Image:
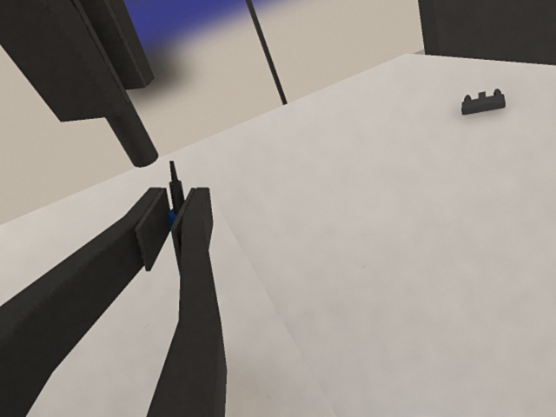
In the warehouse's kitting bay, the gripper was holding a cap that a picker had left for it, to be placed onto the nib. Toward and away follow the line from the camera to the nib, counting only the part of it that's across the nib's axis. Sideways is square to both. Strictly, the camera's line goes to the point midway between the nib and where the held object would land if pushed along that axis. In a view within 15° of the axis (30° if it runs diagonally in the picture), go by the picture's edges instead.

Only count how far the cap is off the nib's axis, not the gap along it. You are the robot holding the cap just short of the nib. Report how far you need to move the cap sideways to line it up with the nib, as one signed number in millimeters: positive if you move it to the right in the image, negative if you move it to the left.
+10.2 mm

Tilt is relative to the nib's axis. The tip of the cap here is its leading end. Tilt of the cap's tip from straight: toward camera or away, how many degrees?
Away, 9°

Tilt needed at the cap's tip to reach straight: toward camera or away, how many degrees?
Toward, 9°

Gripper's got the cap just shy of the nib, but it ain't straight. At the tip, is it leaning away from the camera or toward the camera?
Away

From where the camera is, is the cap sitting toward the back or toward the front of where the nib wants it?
front

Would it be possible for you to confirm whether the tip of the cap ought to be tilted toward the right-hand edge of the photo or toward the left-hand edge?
It ought to be tilted toward the left-hand edge.
